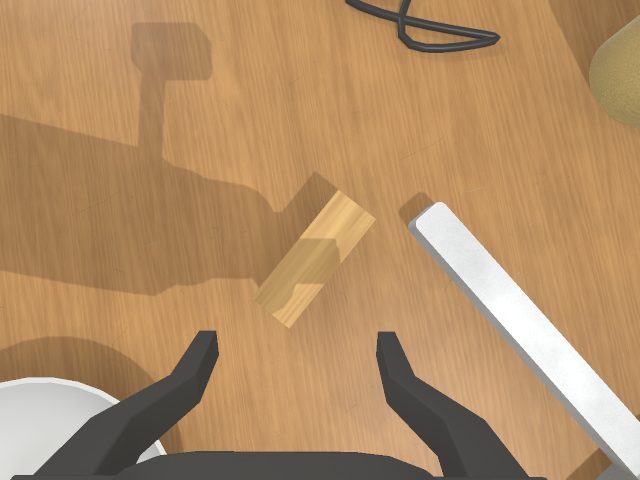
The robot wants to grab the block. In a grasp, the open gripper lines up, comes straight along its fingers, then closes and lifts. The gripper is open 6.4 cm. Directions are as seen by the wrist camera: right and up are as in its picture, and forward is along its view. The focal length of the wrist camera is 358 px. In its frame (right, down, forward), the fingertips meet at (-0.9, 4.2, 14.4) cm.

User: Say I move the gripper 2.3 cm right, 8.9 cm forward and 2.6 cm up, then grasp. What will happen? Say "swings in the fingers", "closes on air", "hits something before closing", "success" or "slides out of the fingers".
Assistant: hits something before closing

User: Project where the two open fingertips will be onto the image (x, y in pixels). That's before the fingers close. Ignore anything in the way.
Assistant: (292, 264) and (390, 264)

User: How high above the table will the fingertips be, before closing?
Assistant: 1.4 cm

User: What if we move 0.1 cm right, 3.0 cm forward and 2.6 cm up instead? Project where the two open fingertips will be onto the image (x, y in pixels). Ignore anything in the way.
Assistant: (236, 271) and (368, 272)

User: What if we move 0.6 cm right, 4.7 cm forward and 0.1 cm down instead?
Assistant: (254, 319) and (374, 320)

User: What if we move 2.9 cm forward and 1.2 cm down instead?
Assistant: (234, 350) and (367, 351)

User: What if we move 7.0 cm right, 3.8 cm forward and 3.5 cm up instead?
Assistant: (375, 253) and (501, 253)
